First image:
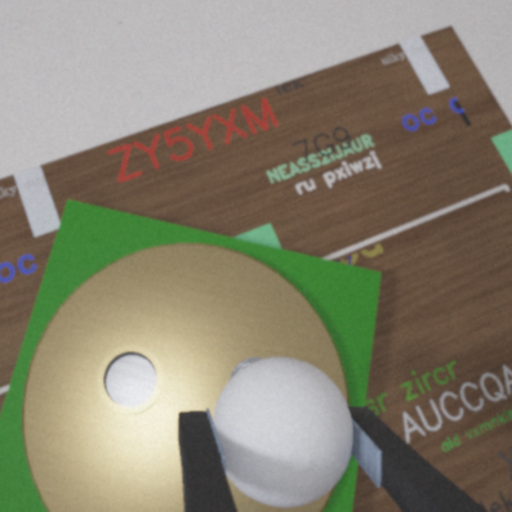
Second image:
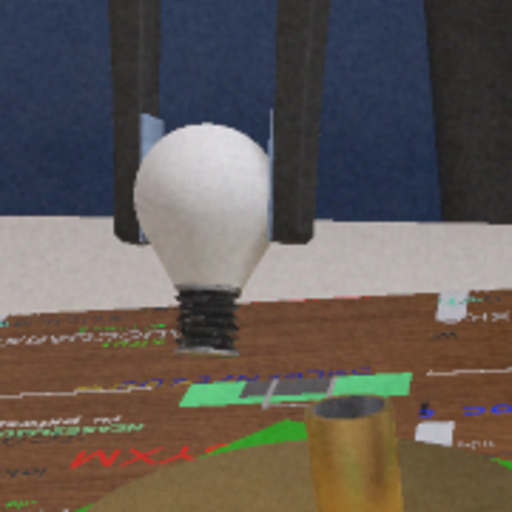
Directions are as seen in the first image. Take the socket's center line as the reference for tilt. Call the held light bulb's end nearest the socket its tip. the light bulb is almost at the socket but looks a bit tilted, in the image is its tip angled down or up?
its tip is angled up.

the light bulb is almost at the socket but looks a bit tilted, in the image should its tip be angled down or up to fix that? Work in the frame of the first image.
its tip should be angled down.

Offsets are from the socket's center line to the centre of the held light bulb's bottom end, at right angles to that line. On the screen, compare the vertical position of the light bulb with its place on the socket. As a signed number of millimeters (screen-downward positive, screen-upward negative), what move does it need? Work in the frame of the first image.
-1.2 mm

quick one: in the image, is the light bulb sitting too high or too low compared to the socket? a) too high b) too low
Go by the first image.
b

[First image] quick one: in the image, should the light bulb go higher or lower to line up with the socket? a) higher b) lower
a

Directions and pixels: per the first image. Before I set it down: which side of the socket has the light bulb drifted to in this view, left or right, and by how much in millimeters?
Right, 32.7 millimeters

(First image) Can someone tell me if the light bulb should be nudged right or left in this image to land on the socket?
It should be nudged left.

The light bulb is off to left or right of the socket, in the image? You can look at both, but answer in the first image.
Right

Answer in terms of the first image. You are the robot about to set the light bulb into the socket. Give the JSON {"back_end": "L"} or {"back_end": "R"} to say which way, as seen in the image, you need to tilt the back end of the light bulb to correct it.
{"back_end": "L"}

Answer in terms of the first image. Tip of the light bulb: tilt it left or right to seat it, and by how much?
Right by 2°

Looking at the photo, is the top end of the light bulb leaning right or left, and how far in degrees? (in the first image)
Right, 2°
